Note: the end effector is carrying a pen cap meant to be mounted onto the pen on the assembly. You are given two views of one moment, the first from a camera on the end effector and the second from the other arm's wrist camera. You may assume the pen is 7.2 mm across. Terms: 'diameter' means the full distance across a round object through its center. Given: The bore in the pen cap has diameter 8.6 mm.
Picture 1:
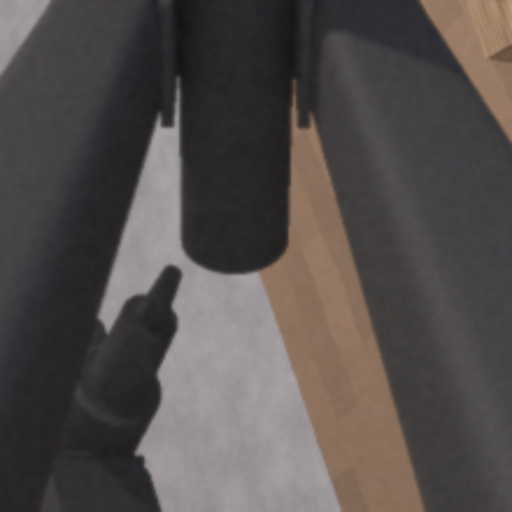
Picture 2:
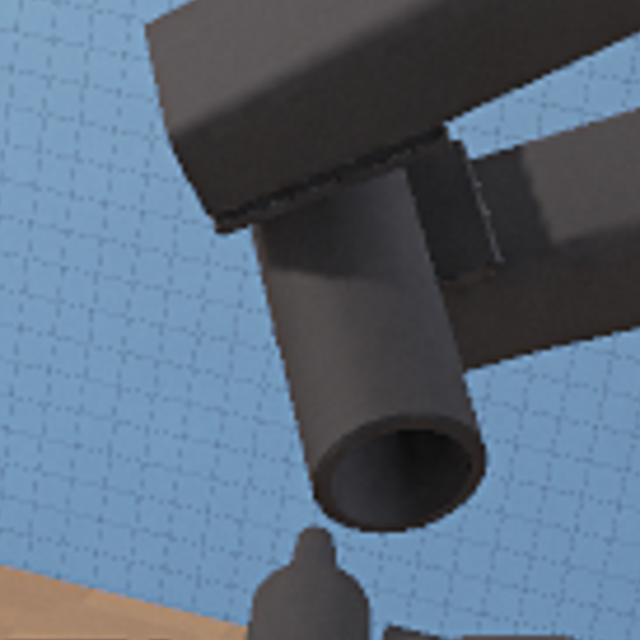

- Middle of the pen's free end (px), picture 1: (173, 272)
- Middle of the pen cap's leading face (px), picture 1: (234, 241)
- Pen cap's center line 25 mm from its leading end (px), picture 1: (236, 21)
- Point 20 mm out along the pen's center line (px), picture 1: (242, 133)
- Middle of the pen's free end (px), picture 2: (315, 542)
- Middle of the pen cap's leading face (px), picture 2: (401, 478)
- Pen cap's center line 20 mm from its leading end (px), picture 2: (341, 250)
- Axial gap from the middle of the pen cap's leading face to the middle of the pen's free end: 10 mm
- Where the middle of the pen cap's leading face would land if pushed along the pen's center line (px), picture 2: (399, 567)
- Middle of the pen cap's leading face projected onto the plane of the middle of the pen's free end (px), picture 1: (199, 308)
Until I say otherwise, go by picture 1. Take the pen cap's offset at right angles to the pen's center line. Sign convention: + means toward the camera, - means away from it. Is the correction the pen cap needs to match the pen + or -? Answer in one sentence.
The correction is -.
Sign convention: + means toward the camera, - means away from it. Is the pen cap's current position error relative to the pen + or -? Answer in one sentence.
The error is +.
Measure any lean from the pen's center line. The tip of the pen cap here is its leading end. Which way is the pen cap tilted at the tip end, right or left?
Right
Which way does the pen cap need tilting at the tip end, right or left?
Left
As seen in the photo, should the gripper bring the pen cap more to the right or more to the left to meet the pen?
It should bring it more to the left.
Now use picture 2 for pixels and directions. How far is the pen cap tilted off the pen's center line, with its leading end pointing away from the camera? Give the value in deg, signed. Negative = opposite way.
18
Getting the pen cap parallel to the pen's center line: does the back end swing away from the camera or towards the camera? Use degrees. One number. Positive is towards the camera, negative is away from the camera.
-18
